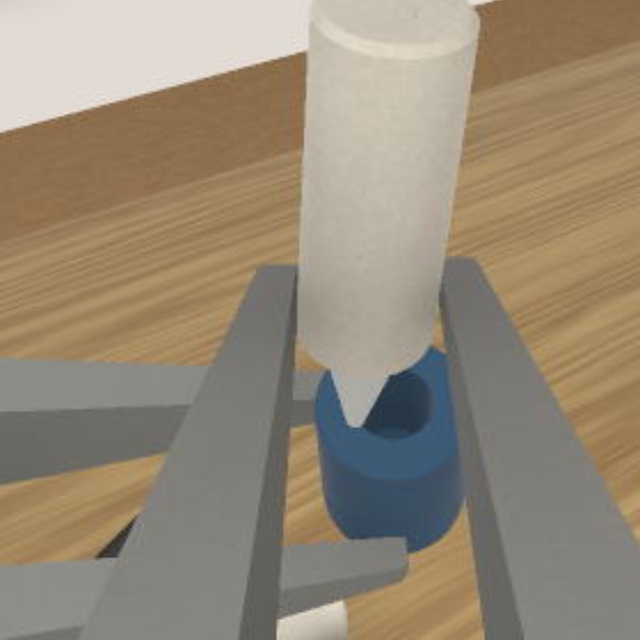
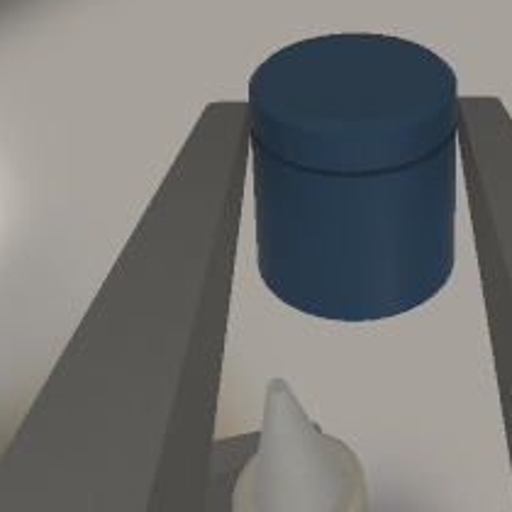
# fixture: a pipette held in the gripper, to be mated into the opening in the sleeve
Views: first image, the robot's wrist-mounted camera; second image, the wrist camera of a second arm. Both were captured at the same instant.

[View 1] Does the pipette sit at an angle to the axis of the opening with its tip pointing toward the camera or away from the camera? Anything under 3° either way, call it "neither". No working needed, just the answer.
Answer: Toward
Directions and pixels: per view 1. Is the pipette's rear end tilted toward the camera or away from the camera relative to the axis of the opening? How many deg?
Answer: Away, 7°
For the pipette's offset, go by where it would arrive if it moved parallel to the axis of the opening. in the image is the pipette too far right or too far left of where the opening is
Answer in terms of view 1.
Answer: too far left
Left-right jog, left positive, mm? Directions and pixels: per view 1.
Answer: -6 mm
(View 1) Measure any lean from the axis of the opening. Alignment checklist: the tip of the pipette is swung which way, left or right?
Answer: left
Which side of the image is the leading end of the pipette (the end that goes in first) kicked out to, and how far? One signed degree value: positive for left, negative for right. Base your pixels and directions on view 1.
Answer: 6°
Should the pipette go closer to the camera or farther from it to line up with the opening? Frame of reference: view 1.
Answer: Farther
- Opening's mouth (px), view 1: [393, 402]
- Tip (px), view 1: [355, 420]
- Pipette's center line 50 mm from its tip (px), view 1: [384, 121]
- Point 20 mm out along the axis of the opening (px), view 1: [392, 323]
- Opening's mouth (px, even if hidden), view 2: [356, 255]
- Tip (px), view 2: [276, 385]
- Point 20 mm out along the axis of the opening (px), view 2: [358, 385]
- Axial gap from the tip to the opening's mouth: 1.3 cm
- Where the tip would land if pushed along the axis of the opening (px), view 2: [272, 293]
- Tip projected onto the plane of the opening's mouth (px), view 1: [358, 470]
